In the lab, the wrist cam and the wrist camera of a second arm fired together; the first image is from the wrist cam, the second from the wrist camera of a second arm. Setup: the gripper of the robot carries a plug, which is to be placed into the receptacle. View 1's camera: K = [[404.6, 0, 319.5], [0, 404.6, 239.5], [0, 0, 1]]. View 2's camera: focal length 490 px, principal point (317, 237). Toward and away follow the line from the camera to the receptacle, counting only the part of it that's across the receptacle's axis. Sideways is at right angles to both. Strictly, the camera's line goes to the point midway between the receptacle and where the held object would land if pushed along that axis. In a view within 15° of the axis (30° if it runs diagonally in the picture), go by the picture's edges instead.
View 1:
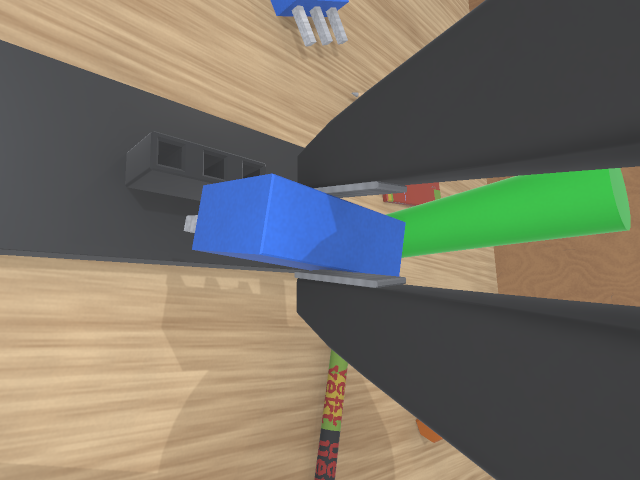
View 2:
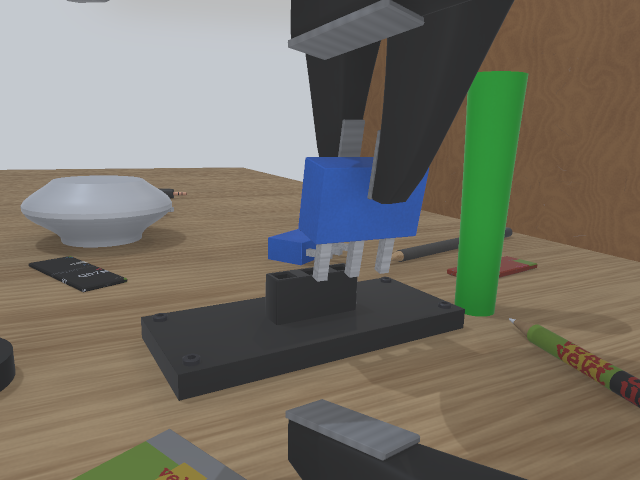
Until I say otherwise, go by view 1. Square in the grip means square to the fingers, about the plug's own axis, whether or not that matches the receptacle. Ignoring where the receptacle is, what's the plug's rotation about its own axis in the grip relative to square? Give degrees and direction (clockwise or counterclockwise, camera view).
10.5° clockwise
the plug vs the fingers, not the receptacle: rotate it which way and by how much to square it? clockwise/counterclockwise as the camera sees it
counterclockwise, 10.5°
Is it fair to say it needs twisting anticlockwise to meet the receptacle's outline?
Yes
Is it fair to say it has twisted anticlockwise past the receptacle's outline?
No
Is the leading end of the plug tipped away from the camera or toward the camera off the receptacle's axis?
Away
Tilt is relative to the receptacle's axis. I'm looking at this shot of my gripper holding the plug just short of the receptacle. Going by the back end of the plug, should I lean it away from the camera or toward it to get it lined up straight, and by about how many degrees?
Away from the camera, 6.0°
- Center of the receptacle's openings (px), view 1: (215, 165)
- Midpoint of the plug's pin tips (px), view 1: (235, 234)
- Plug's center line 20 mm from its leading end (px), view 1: (284, 234)
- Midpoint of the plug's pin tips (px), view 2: (351, 274)
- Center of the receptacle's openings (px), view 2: (313, 271)
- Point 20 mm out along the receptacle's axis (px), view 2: (314, 217)
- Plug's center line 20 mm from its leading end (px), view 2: (360, 219)
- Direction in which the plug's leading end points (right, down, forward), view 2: [-0.11, 0.92, 0.37]
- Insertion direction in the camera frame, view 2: [-0.03, 0.98, 0.21]
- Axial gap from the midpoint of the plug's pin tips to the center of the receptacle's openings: 3.2 mm
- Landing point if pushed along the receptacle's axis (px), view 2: (351, 283)
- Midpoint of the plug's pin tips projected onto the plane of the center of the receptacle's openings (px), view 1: (228, 236)
